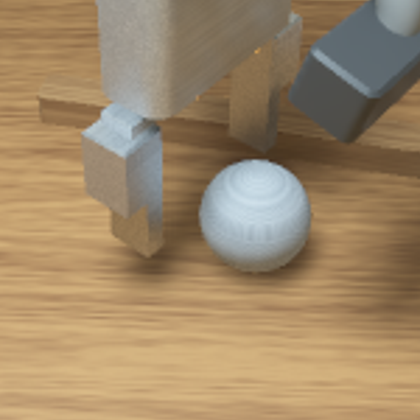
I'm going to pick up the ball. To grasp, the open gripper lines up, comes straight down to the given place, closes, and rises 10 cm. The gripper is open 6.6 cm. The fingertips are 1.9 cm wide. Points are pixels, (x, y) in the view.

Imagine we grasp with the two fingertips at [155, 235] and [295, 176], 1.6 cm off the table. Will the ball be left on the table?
No.
